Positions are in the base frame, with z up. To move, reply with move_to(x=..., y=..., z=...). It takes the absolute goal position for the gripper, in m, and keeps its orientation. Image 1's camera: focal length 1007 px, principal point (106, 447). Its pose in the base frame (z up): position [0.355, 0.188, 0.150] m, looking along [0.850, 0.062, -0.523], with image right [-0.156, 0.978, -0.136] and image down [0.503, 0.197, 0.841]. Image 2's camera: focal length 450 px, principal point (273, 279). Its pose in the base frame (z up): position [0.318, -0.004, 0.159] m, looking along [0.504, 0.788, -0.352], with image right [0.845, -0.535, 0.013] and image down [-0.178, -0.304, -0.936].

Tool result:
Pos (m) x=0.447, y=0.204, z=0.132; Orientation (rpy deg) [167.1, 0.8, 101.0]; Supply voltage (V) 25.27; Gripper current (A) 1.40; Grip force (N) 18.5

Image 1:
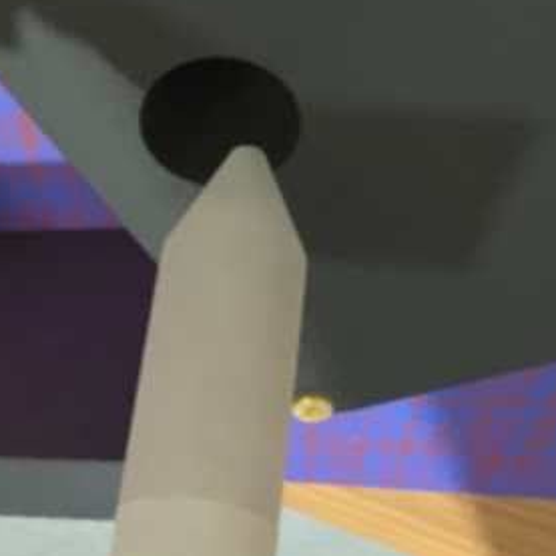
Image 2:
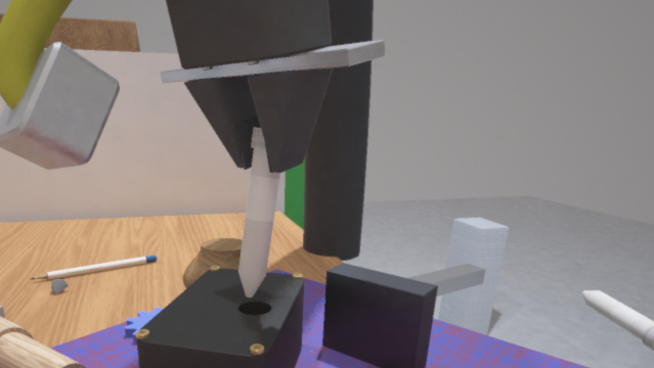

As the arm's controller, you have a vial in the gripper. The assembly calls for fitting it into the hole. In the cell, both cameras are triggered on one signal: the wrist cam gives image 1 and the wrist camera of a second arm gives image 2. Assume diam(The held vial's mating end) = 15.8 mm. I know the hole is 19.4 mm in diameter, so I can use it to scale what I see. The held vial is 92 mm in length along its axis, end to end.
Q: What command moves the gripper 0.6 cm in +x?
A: move_to(x=0.453, y=0.204, z=0.132)

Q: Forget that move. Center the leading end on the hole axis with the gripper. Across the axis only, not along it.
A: move_to(x=0.449, y=0.201, z=0.132)
